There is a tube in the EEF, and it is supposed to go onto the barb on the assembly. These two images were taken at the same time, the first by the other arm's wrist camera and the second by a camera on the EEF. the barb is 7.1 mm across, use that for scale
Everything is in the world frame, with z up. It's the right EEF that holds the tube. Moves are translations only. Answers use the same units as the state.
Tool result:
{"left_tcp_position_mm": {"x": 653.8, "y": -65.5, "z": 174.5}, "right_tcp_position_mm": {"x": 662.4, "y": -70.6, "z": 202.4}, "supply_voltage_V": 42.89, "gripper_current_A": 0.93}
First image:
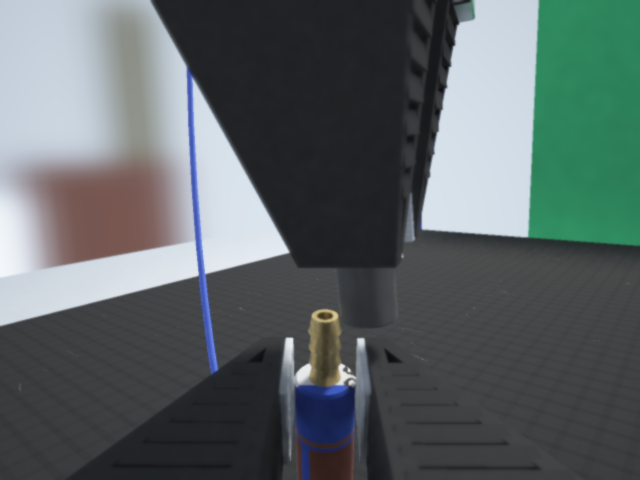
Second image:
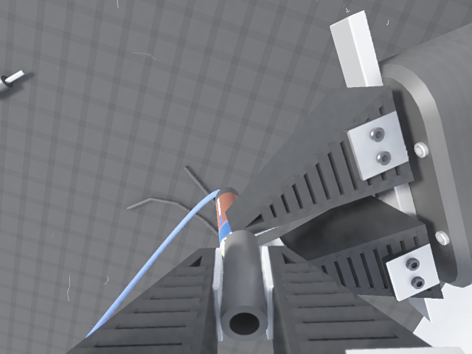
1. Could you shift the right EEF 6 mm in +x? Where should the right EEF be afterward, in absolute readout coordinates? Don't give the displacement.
{"x": 668.4, "y": -70.6, "z": 202.4}

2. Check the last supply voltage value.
42.89 V
